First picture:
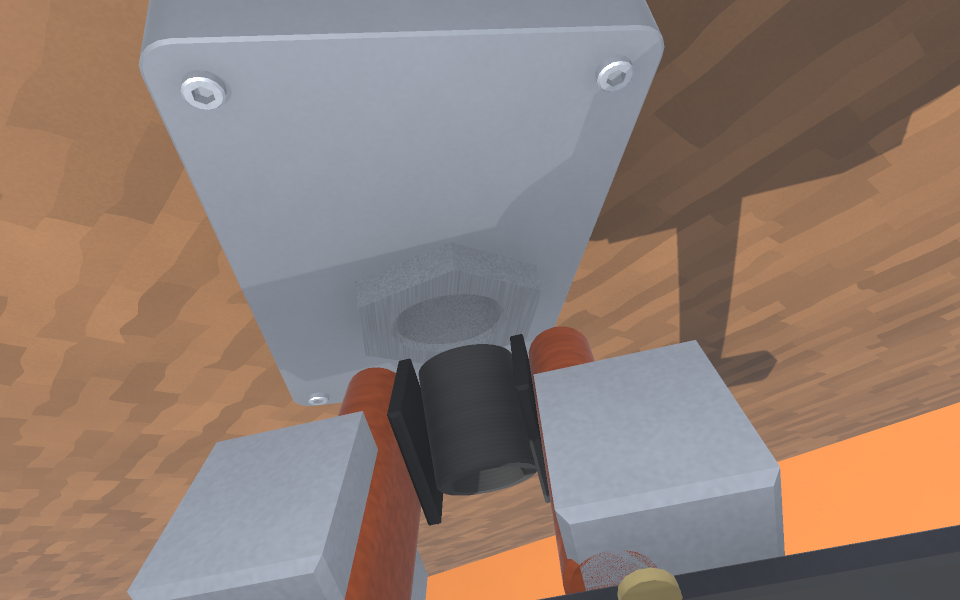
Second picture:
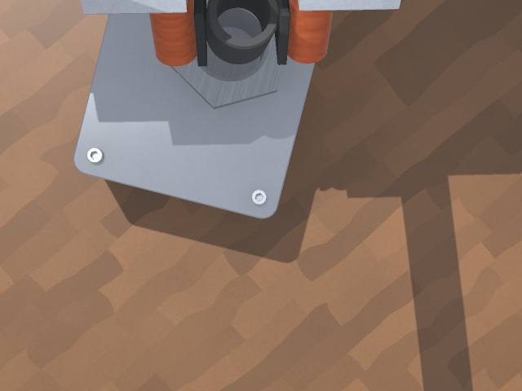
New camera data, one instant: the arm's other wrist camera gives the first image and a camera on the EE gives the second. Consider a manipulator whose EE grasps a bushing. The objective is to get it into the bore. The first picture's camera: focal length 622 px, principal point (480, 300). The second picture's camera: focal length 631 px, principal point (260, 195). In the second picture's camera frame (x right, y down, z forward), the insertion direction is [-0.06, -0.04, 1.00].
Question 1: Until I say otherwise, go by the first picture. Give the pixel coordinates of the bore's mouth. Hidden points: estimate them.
(449, 324)

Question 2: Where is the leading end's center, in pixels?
(465, 367)

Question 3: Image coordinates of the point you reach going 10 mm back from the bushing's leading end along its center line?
(477, 425)

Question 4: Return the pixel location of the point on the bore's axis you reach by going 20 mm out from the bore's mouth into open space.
(467, 438)

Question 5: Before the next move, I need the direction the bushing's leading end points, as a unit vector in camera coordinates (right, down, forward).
[-0.20, -0.84, 0.51]

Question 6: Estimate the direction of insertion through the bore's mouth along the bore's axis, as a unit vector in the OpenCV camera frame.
[-0.16, -0.86, 0.49]

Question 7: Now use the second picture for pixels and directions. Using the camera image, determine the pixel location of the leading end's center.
(237, 31)

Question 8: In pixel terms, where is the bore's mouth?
(230, 41)

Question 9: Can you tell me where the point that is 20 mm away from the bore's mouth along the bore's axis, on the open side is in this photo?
(231, 23)

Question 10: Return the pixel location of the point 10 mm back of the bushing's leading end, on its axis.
(240, 21)

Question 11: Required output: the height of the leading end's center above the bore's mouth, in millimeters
8.6

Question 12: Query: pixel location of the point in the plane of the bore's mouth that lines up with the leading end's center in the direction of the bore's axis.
(236, 39)

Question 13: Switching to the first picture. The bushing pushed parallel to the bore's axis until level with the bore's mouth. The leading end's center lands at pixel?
(458, 321)

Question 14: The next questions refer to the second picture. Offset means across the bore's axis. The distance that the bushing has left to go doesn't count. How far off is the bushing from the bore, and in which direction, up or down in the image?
0.7 mm up

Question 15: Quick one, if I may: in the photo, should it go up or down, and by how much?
Down, 0.7 mm

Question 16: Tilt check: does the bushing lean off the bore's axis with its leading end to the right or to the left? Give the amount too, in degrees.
2 degrees left

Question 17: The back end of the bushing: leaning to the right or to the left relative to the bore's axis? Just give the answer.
Right

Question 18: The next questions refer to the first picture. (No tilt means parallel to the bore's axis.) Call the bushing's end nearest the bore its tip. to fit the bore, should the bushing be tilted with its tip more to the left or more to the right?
right

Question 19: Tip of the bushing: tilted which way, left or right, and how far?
2° to the left
